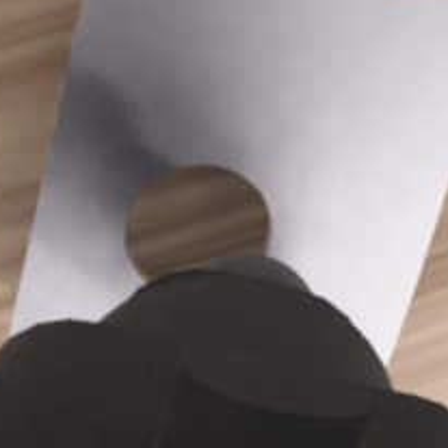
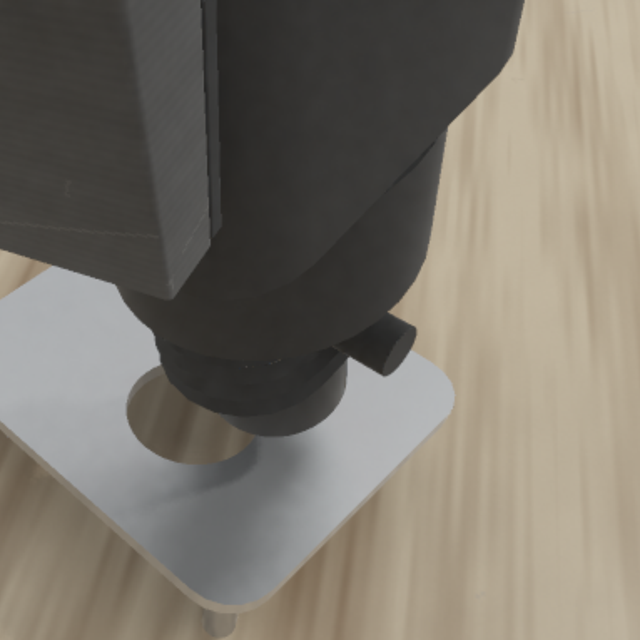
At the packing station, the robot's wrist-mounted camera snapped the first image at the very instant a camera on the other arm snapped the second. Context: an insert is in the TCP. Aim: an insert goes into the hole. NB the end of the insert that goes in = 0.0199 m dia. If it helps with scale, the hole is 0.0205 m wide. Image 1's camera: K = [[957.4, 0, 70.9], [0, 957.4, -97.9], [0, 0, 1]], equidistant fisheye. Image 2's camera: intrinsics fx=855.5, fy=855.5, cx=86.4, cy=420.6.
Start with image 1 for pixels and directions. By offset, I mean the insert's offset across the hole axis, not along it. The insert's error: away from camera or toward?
Away from the camera.
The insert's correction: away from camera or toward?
Toward the camera.
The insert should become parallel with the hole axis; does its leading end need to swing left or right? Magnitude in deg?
left, 10°
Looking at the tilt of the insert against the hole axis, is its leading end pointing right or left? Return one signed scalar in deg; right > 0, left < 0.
10
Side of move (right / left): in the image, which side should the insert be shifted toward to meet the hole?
Left
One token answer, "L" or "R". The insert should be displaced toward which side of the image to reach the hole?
L
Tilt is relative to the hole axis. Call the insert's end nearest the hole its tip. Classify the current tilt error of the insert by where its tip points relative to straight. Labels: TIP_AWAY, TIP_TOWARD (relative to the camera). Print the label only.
TIP_AWAY
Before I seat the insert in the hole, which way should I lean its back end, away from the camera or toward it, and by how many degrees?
Away from the camera, by 9 degrees.
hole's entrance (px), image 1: x=198, y=233
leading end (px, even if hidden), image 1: x=244, y=319
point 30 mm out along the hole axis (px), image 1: x=226, y=339
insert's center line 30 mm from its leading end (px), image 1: x=225, y=422
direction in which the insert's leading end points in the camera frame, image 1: [0.23, 0.04, 0.97]
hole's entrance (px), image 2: x=192, y=409
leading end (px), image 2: x=275, y=380
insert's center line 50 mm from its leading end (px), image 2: x=251, y=101
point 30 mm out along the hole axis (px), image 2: x=210, y=261
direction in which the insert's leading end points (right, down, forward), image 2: [0.23, 0.49, 0.84]
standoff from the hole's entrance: 8 mm
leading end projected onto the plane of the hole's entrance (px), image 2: x=268, y=412
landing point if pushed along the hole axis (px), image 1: x=237, y=294
